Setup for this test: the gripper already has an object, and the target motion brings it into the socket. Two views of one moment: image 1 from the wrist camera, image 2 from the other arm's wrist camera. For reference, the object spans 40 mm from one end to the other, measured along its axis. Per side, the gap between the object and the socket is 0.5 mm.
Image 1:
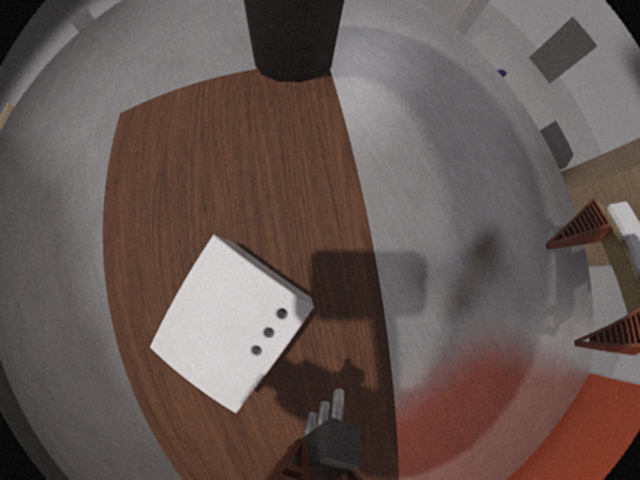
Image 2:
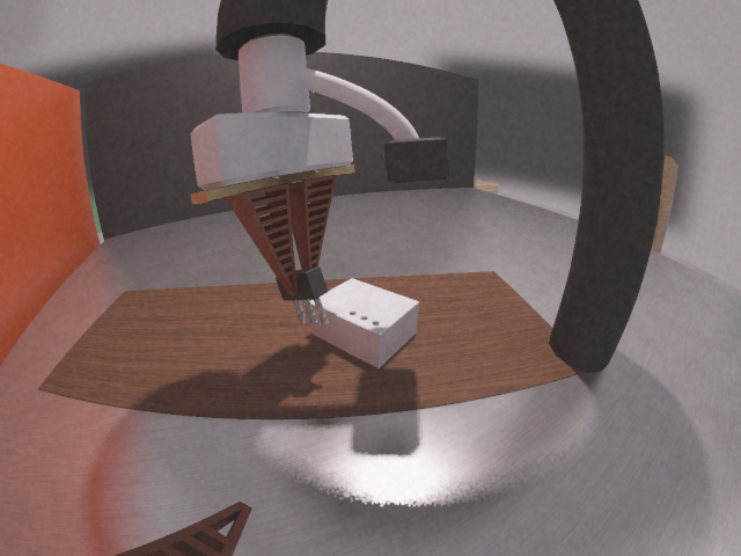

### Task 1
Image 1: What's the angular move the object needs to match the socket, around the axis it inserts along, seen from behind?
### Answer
3 degrees clockwise
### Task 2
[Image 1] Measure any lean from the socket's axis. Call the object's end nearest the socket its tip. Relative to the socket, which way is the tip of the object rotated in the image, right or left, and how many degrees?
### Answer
Right, 10 degrees
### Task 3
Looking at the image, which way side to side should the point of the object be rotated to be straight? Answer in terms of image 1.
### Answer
Left
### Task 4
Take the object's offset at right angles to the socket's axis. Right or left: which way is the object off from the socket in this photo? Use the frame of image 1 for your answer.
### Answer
It's off to the right.
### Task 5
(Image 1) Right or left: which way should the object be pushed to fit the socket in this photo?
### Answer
It should be pushed to the left.
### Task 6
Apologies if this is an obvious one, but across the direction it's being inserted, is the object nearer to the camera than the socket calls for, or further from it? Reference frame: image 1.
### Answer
further
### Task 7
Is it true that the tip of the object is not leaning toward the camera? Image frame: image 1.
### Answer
No
